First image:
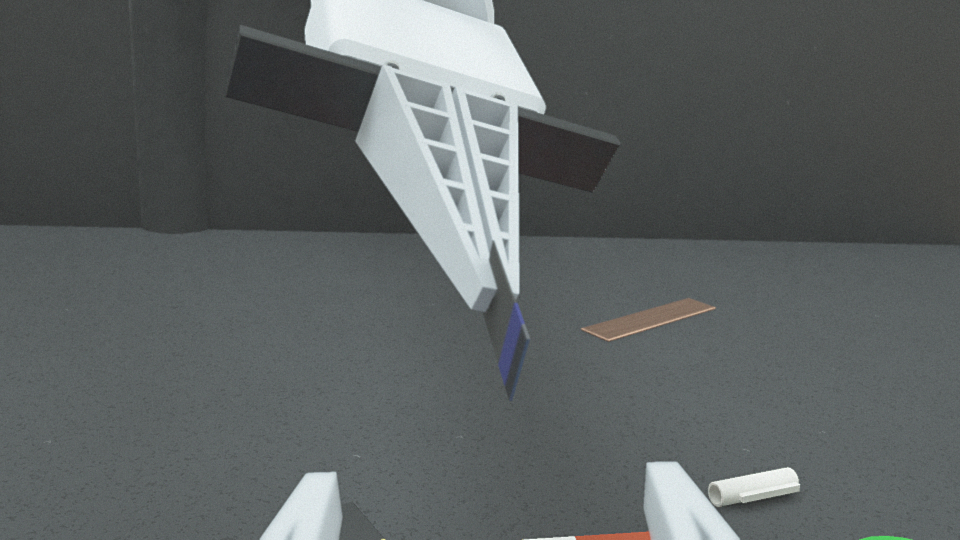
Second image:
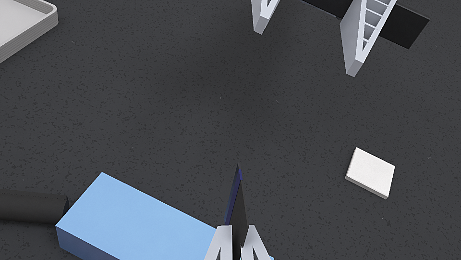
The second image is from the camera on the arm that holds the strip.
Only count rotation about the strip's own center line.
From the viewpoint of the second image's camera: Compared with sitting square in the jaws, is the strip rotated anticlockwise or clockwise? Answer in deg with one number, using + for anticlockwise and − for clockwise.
-14
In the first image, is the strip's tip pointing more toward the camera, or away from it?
Toward
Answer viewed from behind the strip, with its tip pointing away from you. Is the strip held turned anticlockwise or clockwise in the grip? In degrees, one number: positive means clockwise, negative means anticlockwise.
14
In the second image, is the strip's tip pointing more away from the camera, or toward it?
Away
